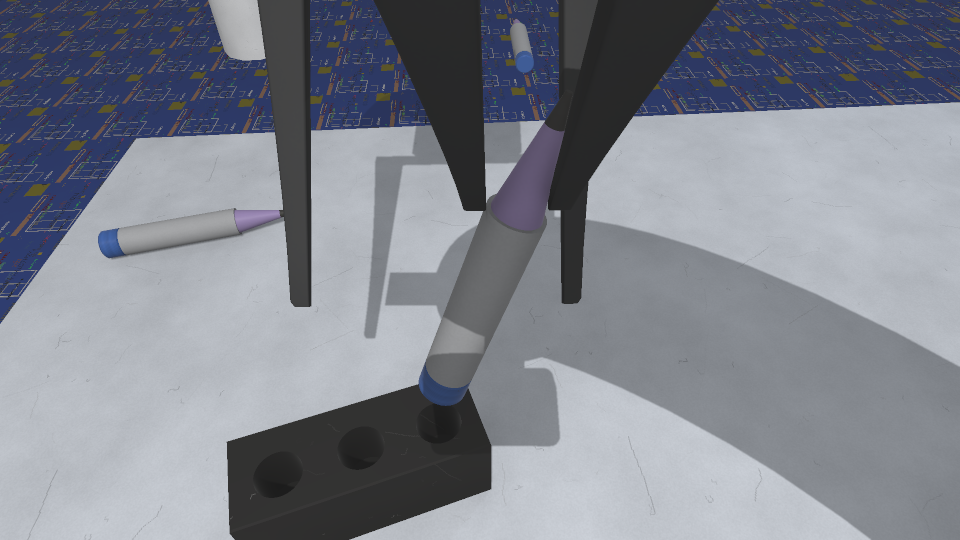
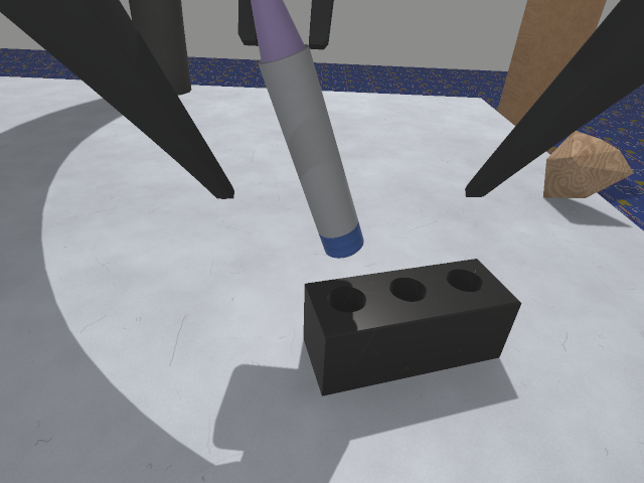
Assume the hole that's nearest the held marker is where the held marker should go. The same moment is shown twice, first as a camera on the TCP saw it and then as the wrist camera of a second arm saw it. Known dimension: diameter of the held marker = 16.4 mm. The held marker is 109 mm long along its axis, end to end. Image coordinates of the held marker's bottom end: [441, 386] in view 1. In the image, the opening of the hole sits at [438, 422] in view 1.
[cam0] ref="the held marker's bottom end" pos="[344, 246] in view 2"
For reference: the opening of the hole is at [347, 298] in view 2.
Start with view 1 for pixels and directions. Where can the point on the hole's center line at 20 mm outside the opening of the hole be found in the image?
[434, 392]
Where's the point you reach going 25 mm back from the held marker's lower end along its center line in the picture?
[462, 339]
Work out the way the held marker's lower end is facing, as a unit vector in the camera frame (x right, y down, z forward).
[-0.30, 0.72, 0.63]
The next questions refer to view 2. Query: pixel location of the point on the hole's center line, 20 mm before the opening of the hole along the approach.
[350, 261]
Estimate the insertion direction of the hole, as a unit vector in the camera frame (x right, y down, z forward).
[-0.04, 0.84, 0.55]
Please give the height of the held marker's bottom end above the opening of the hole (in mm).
25.9
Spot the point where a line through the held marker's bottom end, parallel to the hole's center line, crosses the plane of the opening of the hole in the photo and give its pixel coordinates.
[340, 295]
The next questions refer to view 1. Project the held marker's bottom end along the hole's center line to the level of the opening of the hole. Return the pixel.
[446, 426]
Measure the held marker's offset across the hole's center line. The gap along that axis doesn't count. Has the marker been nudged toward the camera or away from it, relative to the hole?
Toward it
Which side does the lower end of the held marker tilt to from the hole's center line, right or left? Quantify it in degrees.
19° left
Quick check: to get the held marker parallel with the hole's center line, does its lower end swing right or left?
right
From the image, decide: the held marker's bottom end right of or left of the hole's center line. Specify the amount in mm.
2.6 mm right
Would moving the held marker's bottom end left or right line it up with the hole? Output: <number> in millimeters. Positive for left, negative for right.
2.6
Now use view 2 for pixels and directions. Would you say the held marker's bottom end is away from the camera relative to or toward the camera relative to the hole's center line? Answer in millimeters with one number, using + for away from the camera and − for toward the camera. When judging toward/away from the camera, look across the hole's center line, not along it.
1.6
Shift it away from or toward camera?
Toward
